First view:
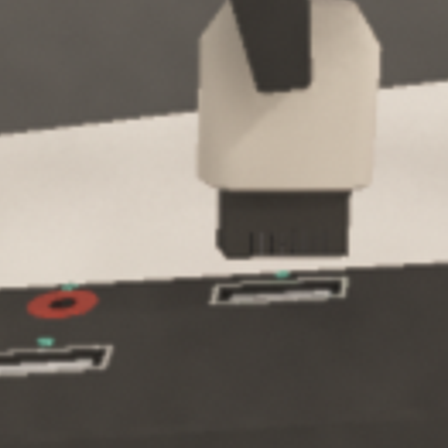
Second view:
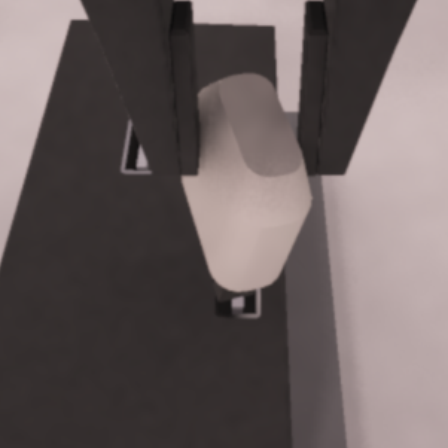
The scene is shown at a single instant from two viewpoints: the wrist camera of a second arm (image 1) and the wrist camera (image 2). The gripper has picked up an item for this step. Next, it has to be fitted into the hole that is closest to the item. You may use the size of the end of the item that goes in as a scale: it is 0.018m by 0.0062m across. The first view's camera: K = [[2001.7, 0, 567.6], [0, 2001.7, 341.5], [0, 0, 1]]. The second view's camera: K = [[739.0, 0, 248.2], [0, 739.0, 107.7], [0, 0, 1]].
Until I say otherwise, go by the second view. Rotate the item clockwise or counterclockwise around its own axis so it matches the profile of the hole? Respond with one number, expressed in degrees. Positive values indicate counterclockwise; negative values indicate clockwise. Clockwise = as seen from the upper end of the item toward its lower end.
-19
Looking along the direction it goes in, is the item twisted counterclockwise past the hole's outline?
Yes.
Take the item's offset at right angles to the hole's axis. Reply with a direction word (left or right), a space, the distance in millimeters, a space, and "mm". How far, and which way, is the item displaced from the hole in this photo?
left 3.2 mm
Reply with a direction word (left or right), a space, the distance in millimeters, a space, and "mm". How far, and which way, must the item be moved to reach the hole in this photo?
right 3.2 mm
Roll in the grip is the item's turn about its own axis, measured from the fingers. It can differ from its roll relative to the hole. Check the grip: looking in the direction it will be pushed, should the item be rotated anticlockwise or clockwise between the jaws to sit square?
It should be rotated clockwise between the jaws.
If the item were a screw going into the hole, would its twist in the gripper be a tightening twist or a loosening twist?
It would be a loosening twist of 18 degrees.
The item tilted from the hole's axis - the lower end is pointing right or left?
left
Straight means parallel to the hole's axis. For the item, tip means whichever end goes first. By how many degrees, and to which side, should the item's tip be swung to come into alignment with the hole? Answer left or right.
8 degrees, right
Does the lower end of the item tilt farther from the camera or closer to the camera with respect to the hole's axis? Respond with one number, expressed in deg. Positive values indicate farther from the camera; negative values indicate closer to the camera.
8
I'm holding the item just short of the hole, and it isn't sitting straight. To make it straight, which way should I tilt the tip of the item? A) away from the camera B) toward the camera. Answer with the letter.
B
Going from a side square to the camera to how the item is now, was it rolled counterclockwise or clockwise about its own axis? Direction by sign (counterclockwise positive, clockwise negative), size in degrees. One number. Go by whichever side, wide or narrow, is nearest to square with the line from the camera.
32
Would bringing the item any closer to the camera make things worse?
Yes
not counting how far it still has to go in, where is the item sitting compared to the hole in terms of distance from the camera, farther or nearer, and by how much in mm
nearer, 1.3 mm
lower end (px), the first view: (282, 253)
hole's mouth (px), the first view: (279, 291)
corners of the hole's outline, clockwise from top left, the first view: (219, 286), (342, 278), (340, 296), (215, 303)
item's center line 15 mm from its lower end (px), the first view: (286, 151)
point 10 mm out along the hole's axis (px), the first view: (272, 227)
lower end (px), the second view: (220, 250)
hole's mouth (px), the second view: (238, 268)
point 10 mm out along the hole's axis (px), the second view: (239, 235)
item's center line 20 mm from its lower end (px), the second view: (239, 188)
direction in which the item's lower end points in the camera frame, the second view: [-0.17, 0.62, 0.77]
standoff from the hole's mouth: 7.2 mm
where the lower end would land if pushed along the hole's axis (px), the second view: (220, 274)
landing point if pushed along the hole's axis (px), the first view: (287, 299)
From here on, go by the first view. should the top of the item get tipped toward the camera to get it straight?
yes
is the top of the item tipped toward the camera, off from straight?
no
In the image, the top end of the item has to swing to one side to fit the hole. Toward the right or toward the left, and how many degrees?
Toward the left, 8°
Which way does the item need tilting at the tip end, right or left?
Right
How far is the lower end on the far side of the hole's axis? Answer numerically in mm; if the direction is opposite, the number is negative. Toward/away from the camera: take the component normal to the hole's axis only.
-3.3
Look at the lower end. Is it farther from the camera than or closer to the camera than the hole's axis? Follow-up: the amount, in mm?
3.3 mm closer
